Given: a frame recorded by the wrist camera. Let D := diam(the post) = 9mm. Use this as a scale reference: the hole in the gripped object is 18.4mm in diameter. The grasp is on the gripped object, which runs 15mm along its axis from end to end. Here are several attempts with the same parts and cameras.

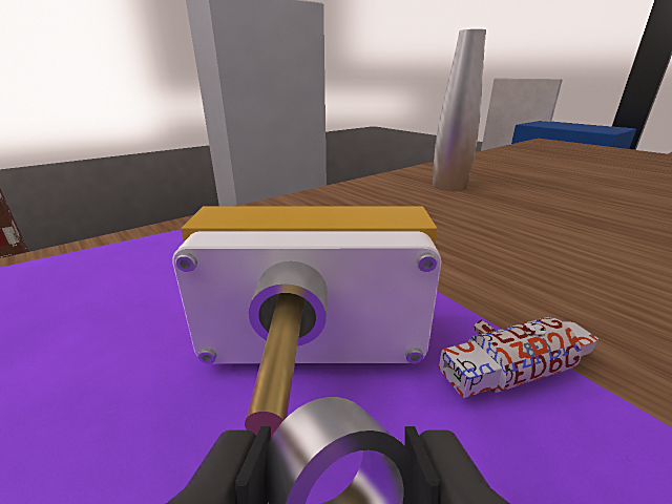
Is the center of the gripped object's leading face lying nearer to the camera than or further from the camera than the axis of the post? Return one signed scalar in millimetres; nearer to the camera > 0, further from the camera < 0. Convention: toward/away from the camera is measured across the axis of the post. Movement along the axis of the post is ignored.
1.8
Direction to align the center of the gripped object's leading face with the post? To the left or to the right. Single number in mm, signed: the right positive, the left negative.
-12.9
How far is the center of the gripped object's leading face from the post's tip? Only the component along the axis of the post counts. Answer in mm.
7.5 mm

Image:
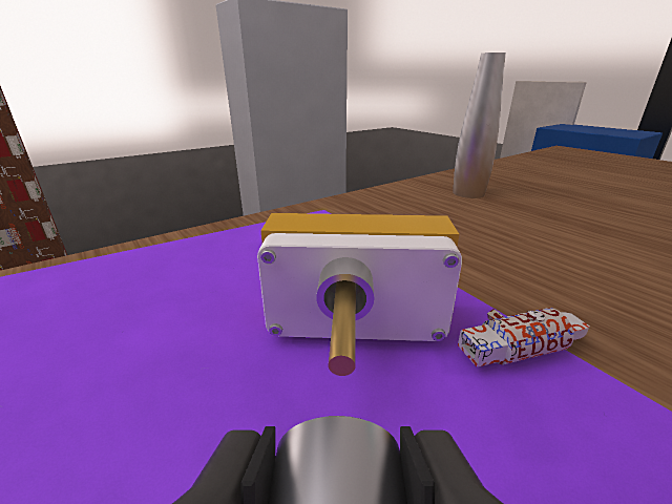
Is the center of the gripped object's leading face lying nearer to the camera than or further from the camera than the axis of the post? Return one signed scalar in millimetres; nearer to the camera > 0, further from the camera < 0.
17.1
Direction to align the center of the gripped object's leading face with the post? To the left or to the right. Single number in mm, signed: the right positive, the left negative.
-0.2
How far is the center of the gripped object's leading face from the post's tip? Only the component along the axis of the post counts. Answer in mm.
41.8 mm

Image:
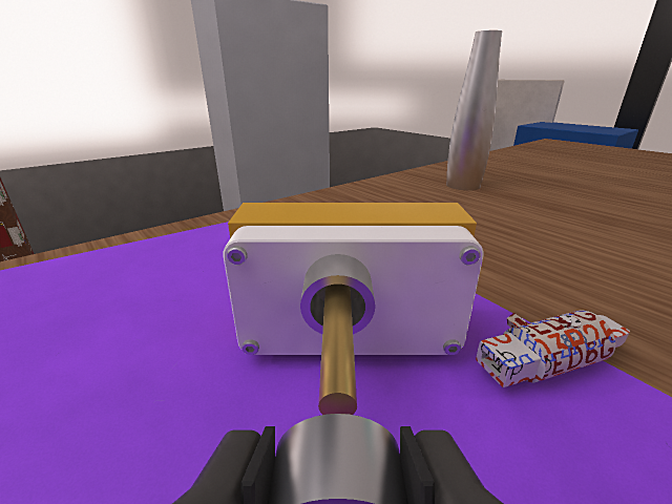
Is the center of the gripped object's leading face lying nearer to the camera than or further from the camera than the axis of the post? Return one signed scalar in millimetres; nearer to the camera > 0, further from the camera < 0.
0.0
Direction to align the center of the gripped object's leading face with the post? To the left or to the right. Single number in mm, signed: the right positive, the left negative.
0.0
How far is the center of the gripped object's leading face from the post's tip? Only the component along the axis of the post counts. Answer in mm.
11.6 mm

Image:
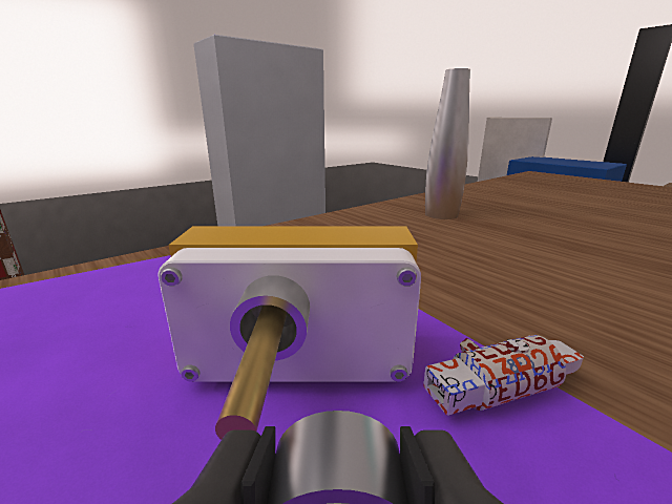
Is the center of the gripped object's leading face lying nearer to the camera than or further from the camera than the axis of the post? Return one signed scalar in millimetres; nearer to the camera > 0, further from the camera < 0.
4.3
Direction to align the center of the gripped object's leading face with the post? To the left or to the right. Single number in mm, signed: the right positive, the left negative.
-22.0
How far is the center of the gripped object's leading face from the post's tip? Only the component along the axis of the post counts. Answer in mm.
6.3 mm

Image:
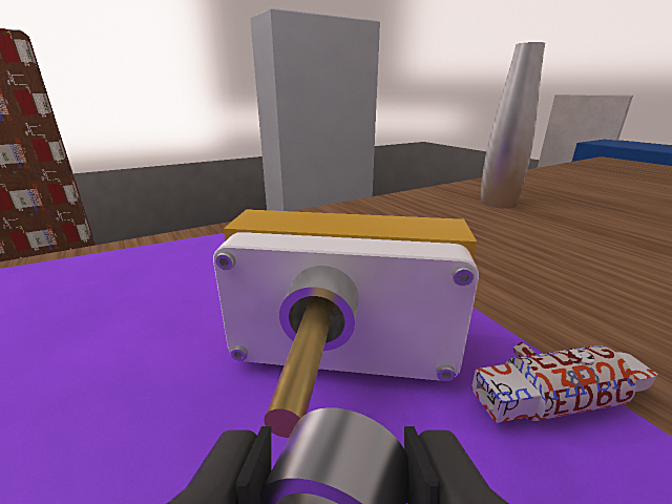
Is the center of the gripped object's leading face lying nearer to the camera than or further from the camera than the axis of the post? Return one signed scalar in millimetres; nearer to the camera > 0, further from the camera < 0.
2.8
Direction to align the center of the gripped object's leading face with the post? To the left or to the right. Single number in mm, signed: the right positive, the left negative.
-15.0
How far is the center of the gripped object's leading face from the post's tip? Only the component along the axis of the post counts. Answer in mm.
5.7 mm

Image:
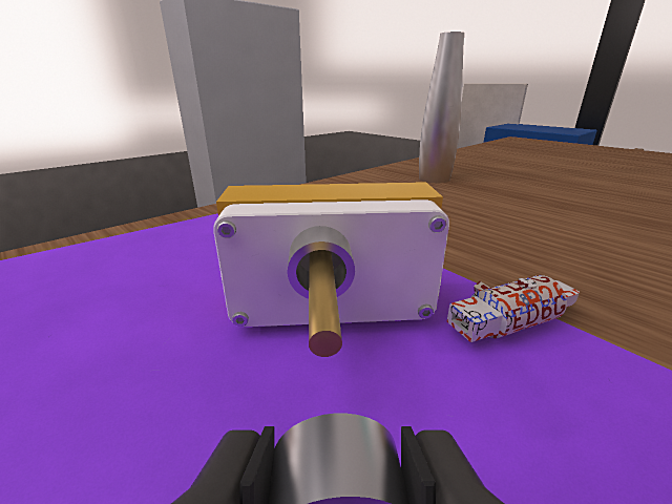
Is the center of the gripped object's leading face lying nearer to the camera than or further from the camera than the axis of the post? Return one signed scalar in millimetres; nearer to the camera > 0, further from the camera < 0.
-5.0
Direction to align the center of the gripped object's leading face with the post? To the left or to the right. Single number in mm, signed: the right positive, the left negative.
-0.7
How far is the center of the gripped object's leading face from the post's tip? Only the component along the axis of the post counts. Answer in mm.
27.8 mm

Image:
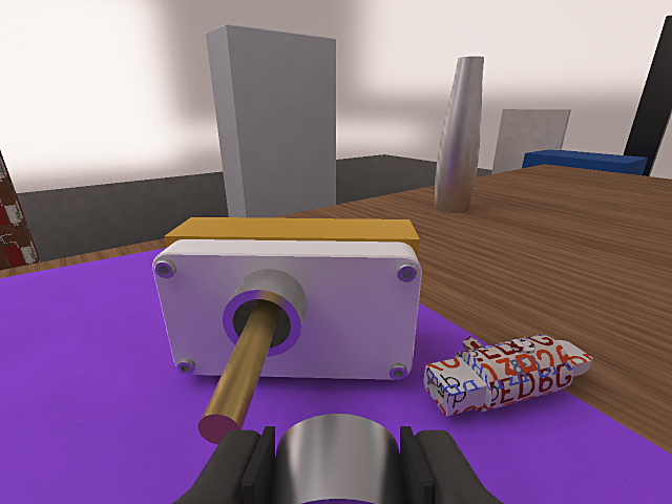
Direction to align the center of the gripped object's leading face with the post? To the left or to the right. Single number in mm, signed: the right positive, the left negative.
-25.0
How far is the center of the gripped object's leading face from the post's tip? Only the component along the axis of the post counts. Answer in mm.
3.5 mm

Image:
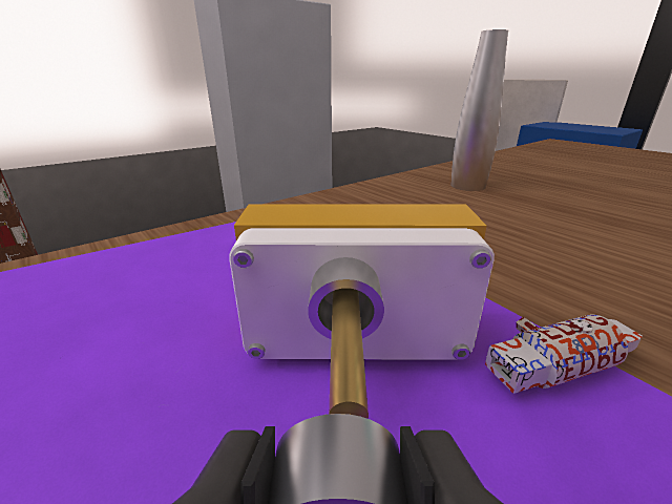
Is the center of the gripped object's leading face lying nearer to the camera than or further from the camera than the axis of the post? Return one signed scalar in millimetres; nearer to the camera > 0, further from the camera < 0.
0.1
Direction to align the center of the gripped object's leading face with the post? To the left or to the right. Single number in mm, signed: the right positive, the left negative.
2.4
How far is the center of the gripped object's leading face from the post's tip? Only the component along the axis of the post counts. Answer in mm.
9.3 mm
